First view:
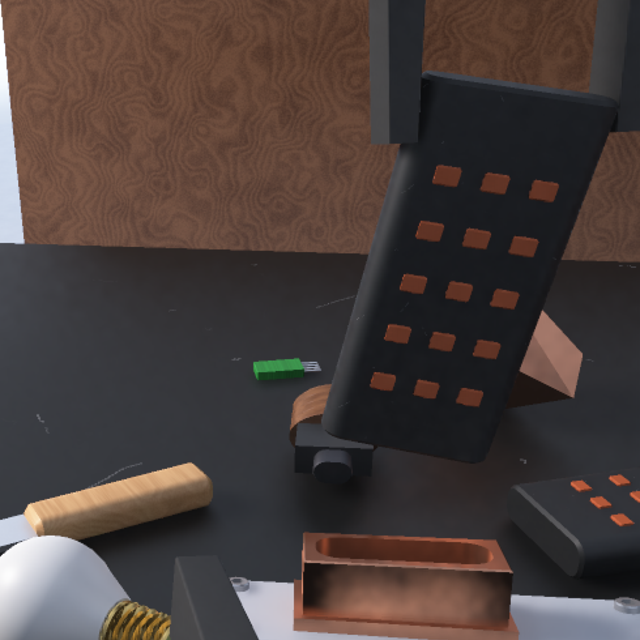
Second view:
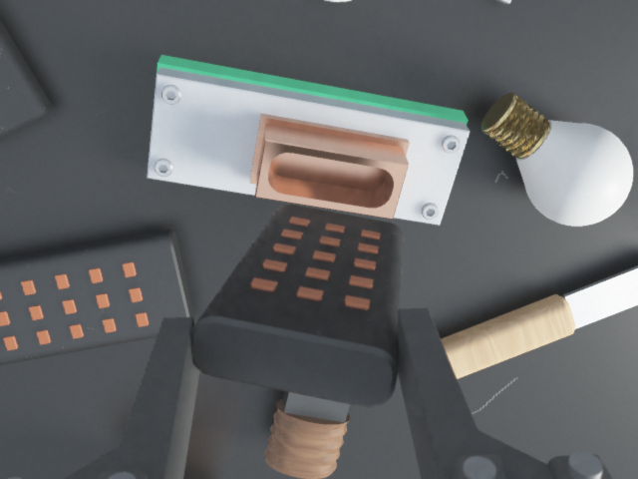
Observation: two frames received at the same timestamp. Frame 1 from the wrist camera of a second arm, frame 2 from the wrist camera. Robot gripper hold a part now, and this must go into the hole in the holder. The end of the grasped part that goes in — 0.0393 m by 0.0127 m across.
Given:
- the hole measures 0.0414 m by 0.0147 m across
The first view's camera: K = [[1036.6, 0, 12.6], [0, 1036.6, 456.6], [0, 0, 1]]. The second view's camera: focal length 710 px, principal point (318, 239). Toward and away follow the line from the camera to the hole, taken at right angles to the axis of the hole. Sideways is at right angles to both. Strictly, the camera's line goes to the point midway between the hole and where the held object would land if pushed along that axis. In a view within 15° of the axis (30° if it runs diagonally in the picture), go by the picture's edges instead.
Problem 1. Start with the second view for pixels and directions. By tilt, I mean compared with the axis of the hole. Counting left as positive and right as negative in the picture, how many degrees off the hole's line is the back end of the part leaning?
8.2°
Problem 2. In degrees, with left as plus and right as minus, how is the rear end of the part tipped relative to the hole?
+8.2°
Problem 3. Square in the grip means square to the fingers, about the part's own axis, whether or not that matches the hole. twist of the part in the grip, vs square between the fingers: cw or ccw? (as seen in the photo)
cw
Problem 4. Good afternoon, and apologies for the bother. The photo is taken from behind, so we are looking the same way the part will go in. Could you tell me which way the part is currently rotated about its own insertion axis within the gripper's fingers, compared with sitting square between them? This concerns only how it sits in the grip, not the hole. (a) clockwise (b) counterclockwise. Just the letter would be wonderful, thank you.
a
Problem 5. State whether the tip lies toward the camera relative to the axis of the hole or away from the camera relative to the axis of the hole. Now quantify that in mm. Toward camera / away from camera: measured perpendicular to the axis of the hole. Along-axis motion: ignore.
4.4 mm away
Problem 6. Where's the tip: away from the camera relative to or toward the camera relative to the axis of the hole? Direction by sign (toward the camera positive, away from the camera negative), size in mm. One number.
-4.4
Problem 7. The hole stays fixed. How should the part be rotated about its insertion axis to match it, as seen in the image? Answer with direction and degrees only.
clockwise 3.3 degrees
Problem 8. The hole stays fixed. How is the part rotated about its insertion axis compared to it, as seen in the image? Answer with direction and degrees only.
counterclockwise 3.3 degrees
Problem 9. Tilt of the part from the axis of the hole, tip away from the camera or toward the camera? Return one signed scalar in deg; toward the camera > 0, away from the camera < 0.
-13.3
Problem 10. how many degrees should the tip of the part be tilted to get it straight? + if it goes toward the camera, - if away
+13.3°
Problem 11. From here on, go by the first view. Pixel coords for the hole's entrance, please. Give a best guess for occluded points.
(401, 550)
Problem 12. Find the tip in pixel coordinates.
(401, 441)
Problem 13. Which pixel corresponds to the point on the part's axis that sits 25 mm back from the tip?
(432, 347)
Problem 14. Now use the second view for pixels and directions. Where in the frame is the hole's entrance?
(331, 181)
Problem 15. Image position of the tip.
(337, 232)
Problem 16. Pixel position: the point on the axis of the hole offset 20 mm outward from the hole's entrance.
(335, 209)
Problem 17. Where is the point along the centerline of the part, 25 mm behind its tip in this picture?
(327, 260)
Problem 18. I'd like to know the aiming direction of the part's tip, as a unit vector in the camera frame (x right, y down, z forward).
[0.13, -0.30, 0.95]
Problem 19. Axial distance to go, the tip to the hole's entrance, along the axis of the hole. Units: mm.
26.9 mm
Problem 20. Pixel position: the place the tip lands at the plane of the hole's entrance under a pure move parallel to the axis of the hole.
(332, 193)
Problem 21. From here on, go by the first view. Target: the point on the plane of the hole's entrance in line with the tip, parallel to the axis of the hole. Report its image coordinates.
(395, 543)
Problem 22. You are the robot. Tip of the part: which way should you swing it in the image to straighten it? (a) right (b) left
a
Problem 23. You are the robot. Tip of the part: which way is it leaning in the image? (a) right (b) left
b
